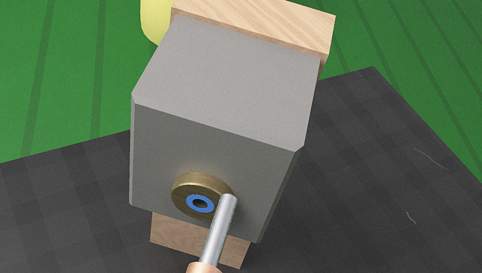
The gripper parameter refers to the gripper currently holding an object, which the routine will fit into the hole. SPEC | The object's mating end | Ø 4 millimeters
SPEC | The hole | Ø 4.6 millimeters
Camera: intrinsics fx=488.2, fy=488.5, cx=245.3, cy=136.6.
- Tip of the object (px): (229, 196)
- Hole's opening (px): (200, 203)
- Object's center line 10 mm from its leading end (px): (217, 236)
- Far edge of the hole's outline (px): (198, 207)
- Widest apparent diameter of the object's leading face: 12 px
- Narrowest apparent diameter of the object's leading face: 6 px
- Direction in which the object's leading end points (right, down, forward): [0.25, -0.75, 0.61]
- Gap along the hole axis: 14.9 mm
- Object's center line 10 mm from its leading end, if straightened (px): (218, 234)
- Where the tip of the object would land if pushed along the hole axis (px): (244, 148)
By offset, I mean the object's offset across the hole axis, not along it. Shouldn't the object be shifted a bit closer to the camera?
No
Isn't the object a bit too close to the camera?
Yes
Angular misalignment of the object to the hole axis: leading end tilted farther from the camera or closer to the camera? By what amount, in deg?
4 degrees closer
